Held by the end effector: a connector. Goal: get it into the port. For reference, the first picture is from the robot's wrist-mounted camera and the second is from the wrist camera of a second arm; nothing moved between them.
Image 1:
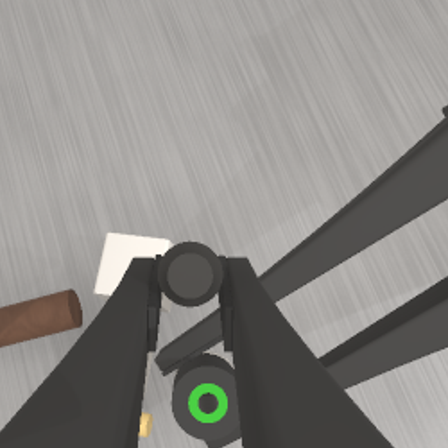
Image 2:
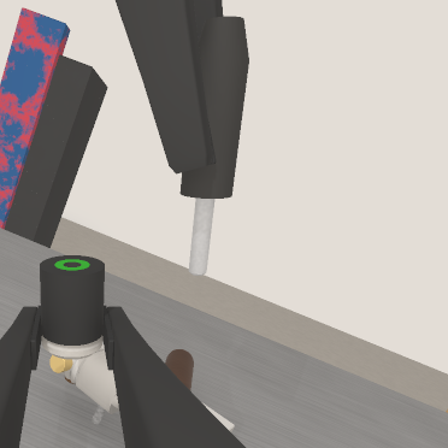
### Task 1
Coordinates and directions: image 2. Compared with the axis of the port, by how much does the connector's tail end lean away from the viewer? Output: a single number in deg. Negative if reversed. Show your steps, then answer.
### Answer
Leading end at [197, 273]
50 mm back along its center line: [224, 22]
If it were straight, that would be at [224, 22]
The difference has a component of 0.0 px away from the viewer
At about 1.36 px/mm, that's 0.0 / 1.36 = 0.0 mm
Its tail end leans asin(0.0 / 50) = 0° that way
=> 0
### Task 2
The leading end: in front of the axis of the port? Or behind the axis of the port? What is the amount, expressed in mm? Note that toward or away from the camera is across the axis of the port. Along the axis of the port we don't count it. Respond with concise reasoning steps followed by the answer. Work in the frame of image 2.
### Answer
Image 2: leading end at [197, 273], port at [72, 264]
Image 1: leading end at [190, 266], port at [208, 403]
Let g be the gap along the axis, d the offset away from image 2's camera, and s the offset to the right in image 2
s ≈ 30.1 mm
In image 2 it looks -2.1 mm out along the axis: 0.95 g + 0.31 d - 0.04 s = -2.1
In image 1 it looks -0.5 mm across the axis (right is positive): -0.95 d - 0.31 s = -0.5
Solving: g = 2.1 mm, d = -9.3 mm
=> 9.3 mm in front
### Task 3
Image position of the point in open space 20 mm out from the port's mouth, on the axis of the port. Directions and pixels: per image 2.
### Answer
[72, 185]
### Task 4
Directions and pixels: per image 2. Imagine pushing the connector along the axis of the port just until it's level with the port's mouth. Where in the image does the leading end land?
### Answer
[196, 282]
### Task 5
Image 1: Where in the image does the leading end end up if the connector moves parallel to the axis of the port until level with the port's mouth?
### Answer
[190, 266]
